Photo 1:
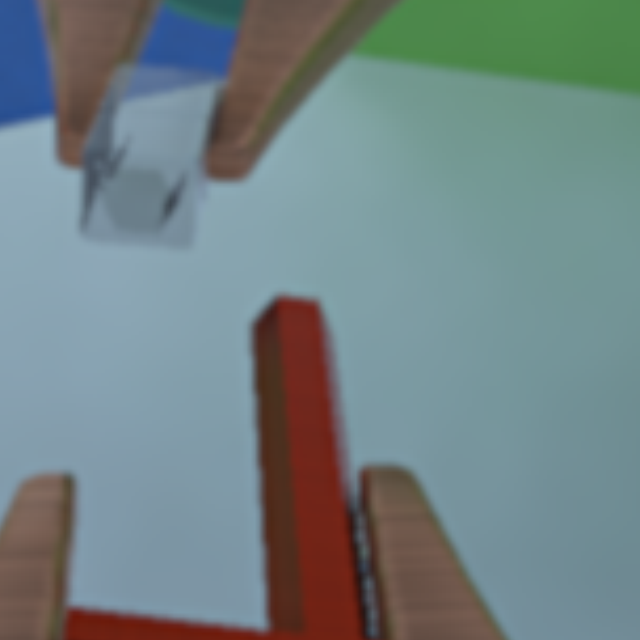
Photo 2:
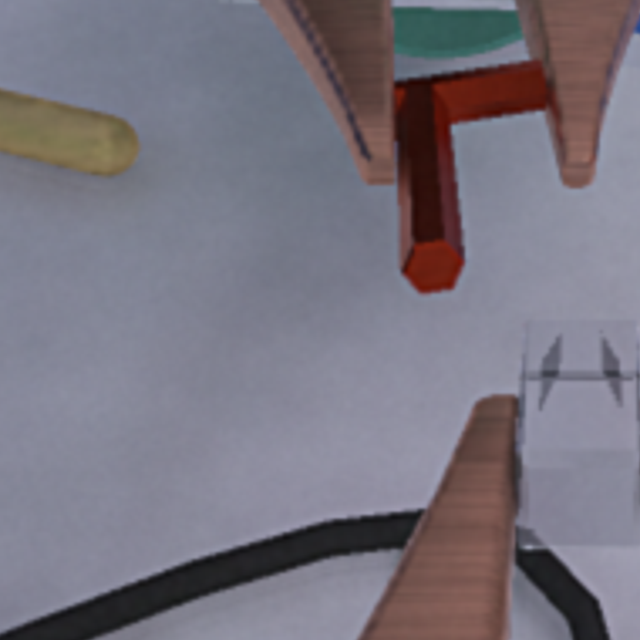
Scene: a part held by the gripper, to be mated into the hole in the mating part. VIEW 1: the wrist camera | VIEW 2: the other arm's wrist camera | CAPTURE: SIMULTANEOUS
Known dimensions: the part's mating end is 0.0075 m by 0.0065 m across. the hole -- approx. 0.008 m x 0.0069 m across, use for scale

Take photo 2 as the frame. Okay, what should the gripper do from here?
Swing the part's back end 6 deg to the right, pivoting on its tip. Turn it 6 deg anticlockwise, as seen from its back end. Move the part 16.5 mm to the right and 2.4 mm nearer to the camera. Then guide it straight in.

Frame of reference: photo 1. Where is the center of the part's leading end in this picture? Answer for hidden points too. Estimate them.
[291, 326]

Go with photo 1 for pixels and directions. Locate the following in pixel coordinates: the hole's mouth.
[138, 200]

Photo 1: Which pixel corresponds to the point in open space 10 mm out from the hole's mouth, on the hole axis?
[123, 245]

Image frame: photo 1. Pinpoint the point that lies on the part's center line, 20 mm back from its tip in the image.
[303, 448]

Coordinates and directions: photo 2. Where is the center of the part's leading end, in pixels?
[433, 269]

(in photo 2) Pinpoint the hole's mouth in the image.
[580, 362]

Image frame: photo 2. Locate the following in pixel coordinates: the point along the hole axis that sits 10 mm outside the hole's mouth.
[580, 313]

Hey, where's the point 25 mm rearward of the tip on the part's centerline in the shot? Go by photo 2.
[427, 177]

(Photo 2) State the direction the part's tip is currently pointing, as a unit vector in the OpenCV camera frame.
[0.13, 0.38, -0.92]

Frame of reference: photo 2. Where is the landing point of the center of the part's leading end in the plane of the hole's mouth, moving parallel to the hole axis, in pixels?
[415, 370]

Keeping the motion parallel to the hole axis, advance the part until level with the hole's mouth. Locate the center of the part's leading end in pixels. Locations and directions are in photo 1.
[306, 222]
